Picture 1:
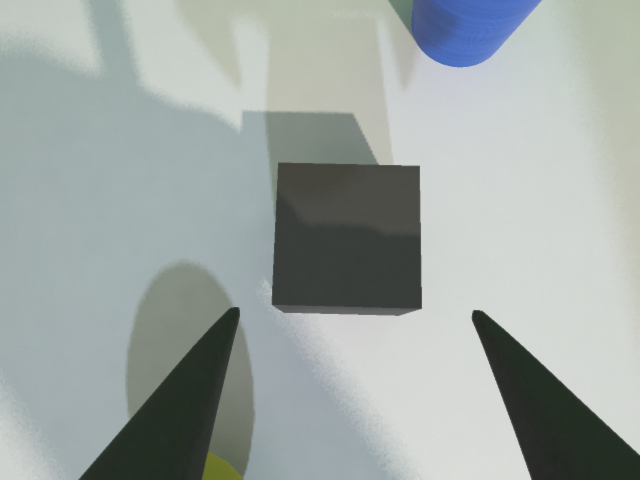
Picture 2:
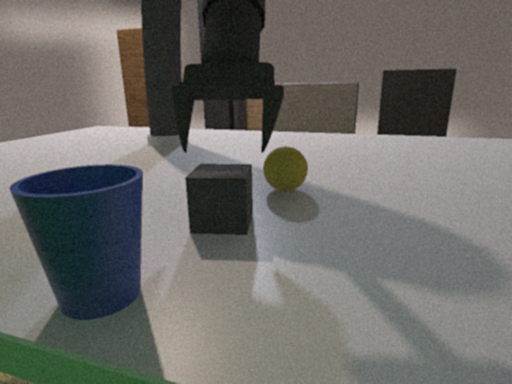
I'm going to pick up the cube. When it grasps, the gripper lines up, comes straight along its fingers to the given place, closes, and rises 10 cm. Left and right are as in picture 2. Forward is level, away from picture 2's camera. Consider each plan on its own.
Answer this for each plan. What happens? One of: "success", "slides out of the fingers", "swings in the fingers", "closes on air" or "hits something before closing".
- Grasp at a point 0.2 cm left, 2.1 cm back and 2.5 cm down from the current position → success
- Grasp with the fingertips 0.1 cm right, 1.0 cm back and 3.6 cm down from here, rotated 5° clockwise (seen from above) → success
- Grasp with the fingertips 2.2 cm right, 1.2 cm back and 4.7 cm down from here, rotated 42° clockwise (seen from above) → slides out of the fingers
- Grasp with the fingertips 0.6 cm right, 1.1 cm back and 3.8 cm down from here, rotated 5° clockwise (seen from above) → success
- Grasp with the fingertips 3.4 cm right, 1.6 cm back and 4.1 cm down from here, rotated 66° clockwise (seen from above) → closes on air
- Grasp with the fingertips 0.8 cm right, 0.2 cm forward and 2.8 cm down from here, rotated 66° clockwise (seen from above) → hits something before closing
